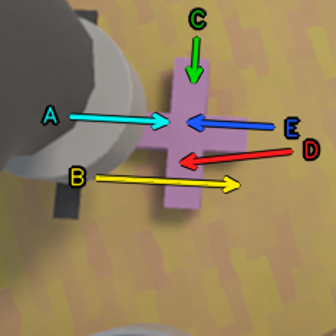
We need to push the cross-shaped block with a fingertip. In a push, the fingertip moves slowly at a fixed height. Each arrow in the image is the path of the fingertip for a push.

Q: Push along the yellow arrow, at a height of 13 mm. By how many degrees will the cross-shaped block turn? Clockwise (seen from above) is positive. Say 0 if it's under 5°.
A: -51
